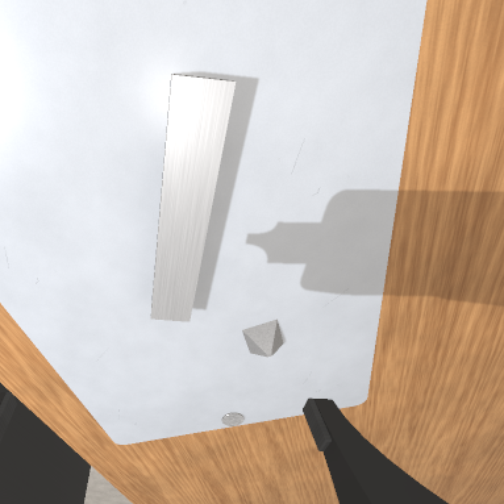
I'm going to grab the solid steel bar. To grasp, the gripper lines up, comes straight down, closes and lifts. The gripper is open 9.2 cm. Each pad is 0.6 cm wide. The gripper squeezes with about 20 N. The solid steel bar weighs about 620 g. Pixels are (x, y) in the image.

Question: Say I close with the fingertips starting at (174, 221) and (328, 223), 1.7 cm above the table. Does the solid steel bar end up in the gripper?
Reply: No.
